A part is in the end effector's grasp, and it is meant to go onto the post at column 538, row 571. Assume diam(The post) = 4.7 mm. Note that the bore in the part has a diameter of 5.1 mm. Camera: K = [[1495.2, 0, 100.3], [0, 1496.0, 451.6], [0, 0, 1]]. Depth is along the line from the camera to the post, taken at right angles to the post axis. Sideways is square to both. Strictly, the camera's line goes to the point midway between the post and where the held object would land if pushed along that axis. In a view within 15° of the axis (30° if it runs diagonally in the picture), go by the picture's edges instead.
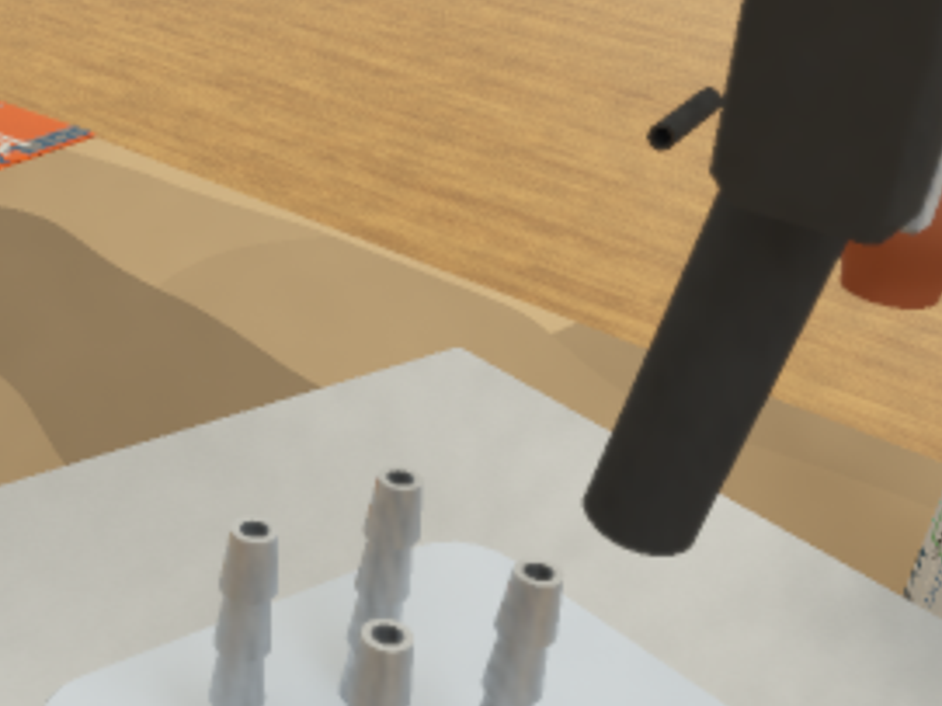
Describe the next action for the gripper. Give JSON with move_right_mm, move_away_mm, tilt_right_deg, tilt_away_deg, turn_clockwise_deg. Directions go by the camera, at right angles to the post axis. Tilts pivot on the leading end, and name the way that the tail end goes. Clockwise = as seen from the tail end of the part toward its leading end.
{"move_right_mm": -5.7, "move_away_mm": 0.9, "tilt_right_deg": -8, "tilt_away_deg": 4, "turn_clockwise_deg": 0}
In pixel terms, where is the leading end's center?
(637, 521)
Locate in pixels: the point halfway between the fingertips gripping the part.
(859, 185)
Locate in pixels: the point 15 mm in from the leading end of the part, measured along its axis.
(720, 345)
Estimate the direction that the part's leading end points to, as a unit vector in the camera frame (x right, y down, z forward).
[-0.14, 0.78, 0.61]
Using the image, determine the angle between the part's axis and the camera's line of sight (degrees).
56°
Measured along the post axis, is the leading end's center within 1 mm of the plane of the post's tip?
No
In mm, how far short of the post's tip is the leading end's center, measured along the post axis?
6.7 mm
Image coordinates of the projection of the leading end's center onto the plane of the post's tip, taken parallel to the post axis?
(616, 598)
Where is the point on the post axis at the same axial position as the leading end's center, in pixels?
(556, 495)
